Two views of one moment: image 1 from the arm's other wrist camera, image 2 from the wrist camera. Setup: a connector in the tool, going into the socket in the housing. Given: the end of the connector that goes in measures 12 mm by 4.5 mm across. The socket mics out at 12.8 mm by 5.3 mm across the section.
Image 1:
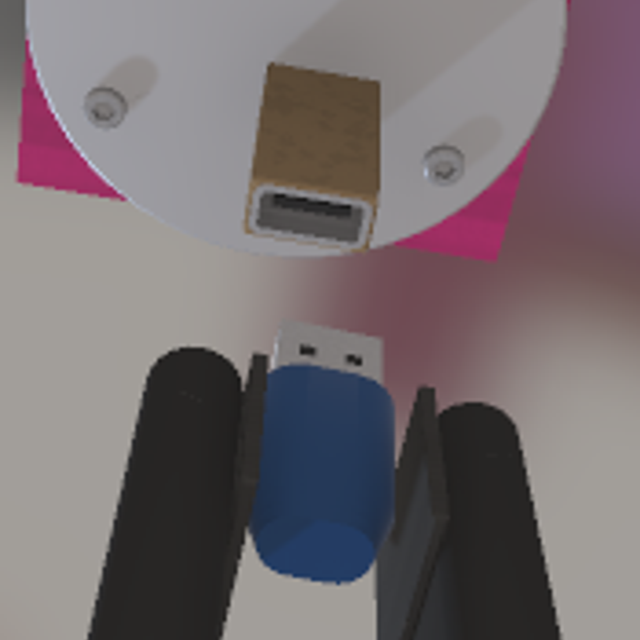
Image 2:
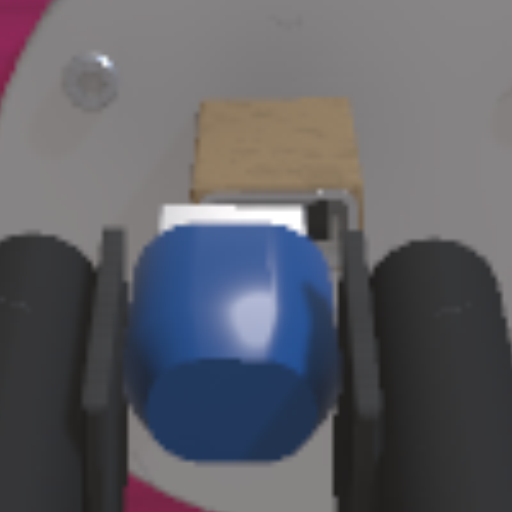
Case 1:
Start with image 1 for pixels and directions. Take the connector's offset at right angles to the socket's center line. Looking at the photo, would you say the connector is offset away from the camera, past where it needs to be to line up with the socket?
Yes
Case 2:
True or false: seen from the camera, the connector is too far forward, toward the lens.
False
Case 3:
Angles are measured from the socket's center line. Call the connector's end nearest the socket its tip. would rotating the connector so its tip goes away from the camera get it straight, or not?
no
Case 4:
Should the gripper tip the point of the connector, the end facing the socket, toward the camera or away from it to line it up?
Toward the camera
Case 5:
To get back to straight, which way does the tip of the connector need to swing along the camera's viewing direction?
Toward the camera
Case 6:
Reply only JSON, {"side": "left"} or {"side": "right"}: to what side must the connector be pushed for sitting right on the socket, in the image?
{"side": "left"}
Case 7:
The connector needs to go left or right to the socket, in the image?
Left
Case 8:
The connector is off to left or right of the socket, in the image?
Right
